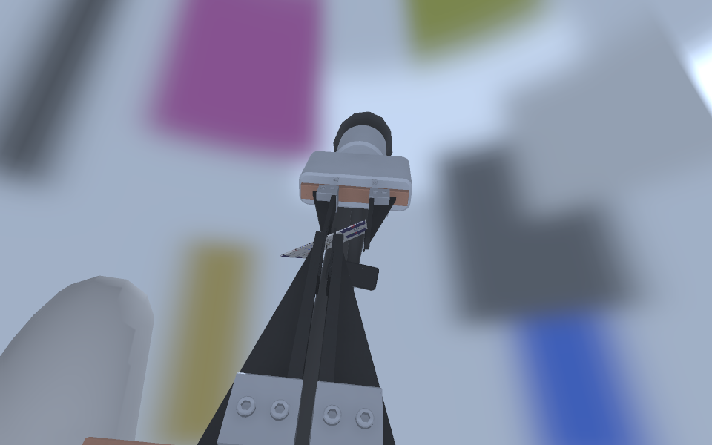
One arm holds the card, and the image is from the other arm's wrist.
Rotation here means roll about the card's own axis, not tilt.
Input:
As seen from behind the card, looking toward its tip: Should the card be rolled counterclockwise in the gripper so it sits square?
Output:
Yes
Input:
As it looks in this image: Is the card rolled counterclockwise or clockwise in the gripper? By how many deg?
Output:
27 deg counterclockwise
